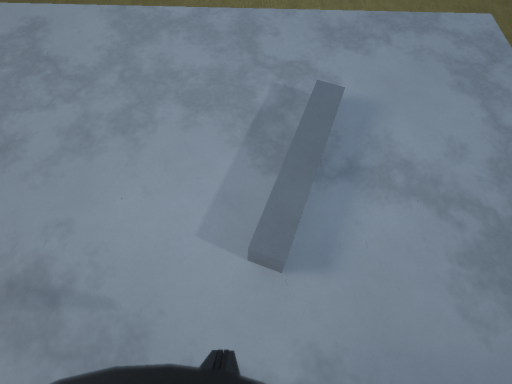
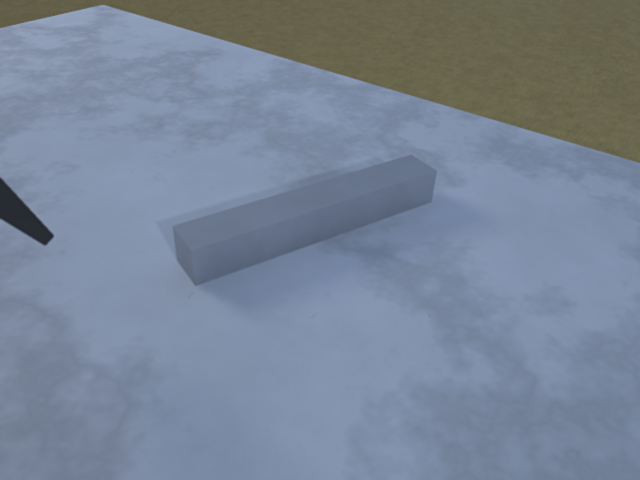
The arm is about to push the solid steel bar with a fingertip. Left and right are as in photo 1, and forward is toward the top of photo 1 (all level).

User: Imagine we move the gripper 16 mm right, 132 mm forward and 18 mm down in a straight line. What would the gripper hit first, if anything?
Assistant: Nothing
